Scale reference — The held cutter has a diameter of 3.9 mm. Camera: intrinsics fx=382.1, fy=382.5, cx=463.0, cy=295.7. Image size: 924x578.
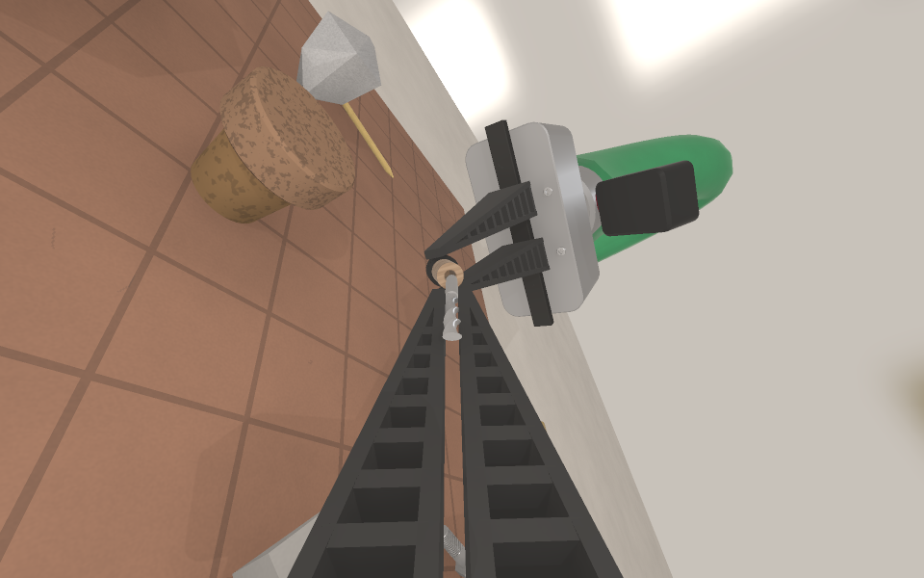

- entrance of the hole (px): (450, 276)
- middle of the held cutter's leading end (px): (451, 280)
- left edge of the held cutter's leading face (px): (446, 280)
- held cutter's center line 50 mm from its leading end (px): (452, 323)
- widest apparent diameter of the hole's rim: 12 px
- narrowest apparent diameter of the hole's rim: 11 px
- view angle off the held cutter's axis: 11 degrees
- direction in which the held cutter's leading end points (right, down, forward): [-0.03, -0.23, 0.97]
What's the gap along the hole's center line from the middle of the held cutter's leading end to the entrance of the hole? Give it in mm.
Can't tell exactly from nearly end-on: probably 0 to 7 mm. A look from the side would help.
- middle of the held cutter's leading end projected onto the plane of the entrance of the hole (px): (450, 279)
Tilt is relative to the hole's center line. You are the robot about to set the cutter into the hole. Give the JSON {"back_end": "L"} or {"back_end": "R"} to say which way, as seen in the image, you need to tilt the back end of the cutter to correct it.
{"back_end": "R"}
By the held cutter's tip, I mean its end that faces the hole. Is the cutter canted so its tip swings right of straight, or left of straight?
Right
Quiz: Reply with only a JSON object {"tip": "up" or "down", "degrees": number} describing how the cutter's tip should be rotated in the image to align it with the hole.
{"tip": "down", "degrees": 3}
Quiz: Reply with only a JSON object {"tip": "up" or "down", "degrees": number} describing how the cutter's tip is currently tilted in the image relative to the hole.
{"tip": "up", "degrees": 3}
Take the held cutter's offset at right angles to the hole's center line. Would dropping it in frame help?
No
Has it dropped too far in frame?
Yes
